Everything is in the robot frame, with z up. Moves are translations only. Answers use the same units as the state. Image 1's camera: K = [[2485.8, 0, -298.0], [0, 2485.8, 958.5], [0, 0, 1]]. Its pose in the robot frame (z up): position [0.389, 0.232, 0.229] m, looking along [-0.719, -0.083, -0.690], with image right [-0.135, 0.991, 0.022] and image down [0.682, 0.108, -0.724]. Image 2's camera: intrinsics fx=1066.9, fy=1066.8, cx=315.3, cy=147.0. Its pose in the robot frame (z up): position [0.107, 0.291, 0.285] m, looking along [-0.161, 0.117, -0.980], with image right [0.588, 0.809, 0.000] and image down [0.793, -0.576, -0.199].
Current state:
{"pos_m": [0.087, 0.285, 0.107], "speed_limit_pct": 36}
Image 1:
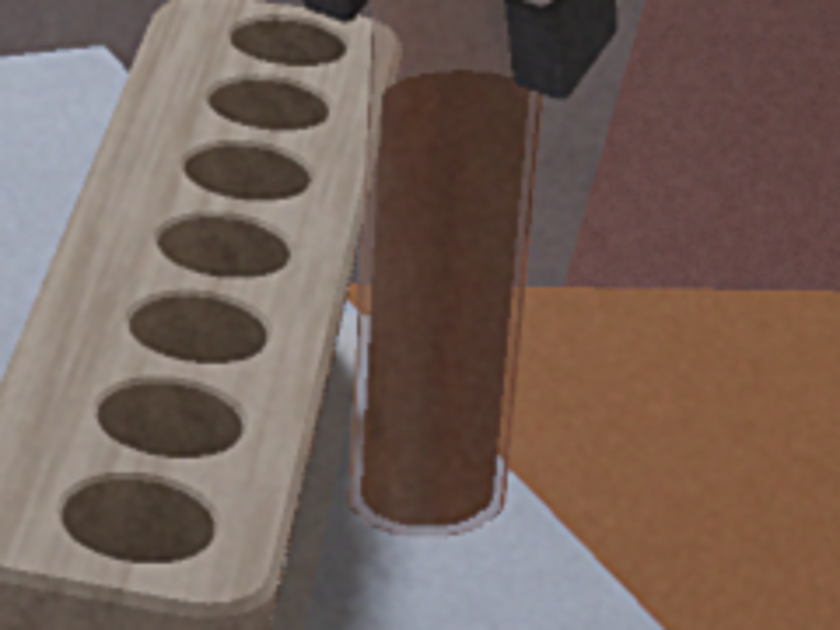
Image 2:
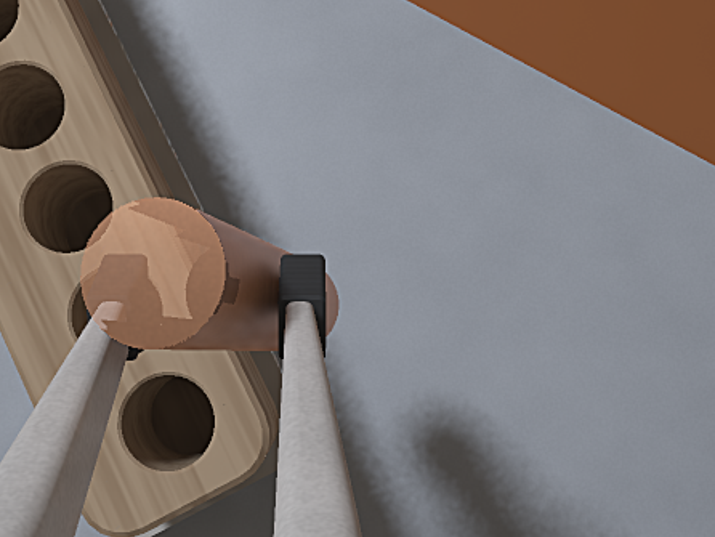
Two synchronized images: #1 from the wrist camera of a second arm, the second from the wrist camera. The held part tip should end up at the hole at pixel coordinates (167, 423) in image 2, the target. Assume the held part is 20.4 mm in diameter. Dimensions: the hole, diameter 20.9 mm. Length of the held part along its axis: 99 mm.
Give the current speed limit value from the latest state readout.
36%
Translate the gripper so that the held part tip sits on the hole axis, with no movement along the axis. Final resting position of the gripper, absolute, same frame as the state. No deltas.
[0.091, 0.247, 0.107]
